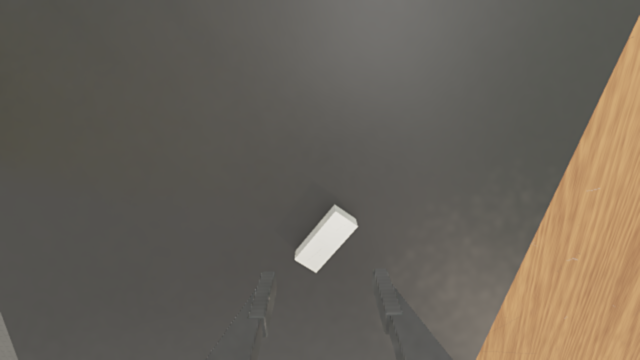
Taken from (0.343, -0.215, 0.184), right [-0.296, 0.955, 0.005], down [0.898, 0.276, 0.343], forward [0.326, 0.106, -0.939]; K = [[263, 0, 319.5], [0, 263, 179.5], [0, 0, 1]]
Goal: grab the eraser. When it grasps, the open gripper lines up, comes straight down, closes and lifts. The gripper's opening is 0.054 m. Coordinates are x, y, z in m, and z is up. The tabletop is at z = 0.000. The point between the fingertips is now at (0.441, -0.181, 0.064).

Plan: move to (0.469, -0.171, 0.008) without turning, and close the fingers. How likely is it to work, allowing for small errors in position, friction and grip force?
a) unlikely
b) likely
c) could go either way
c
